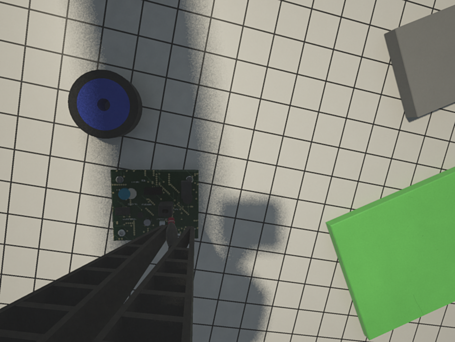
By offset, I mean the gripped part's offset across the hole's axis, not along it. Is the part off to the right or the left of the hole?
It's off to the right.
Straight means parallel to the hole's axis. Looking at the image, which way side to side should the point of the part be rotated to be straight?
Right
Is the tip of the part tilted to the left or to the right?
The tip is tilted to the left.
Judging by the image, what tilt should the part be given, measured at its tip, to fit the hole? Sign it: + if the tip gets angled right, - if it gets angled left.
5°
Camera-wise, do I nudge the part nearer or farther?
nearer
